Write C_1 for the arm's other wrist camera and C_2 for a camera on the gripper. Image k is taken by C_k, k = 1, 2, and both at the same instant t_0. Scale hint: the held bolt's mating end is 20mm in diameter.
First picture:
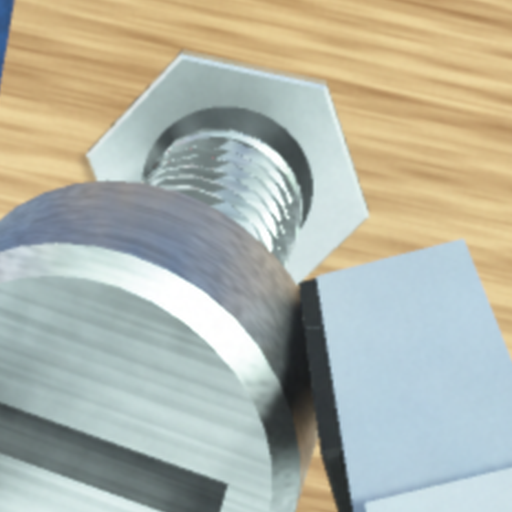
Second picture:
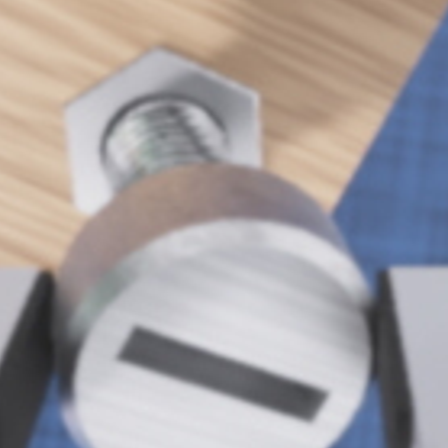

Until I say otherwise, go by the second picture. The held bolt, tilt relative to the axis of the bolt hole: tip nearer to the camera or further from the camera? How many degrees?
Nearer, 2°

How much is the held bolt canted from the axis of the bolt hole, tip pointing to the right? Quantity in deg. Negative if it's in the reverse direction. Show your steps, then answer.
Tip at [165, 154]
50 mm back along its center line: [216, 338]
If it were straight, that would be at [150, 326]
The difference has a component of 66.8 px to the right
At about 8.43 px/mm, that's 66.8 / 8.43 = 7.9 mm
Its back end leans asin(7.9 / 50) = 9° that way, so its tip points to the left
Answer: -9

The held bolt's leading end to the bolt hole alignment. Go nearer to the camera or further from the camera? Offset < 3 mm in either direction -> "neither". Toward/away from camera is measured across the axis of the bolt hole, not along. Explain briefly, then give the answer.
The second picture: tip at [165, 154], bolt hole at [164, 152]
The first picture: tip at [226, 202], bolt hole at [227, 187]
Let g be the gap along the axis, d the offset away from the second picture's camera, and s the offset to the right in the second picture
s ≈ 0.1 mm
In the second picture it looks 0.3 mm out along the axis: 0.4 g + 0.92 d = 0.3
In the first picture it looks 1.8 mm out along the axis: 0.39 g - 0.88 d + 0.28 s = 1.8
Solving: g = 2.7 mm, d = -0.8 mm
Answer: neither
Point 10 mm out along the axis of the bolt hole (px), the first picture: [222, 220]
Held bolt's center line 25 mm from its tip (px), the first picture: [174, 291]
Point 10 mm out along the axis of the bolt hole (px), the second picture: [162, 178]
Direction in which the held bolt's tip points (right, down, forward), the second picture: [-0.21, -0.35, 0.91]
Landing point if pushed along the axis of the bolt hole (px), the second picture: [165, 148]
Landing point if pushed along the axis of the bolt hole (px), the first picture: [227, 193]

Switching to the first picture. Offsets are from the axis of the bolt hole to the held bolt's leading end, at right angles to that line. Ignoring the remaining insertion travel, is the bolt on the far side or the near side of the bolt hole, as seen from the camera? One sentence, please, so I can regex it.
It is on the far side.

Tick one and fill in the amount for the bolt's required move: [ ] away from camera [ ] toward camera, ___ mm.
Toward camera, 0.8 mm
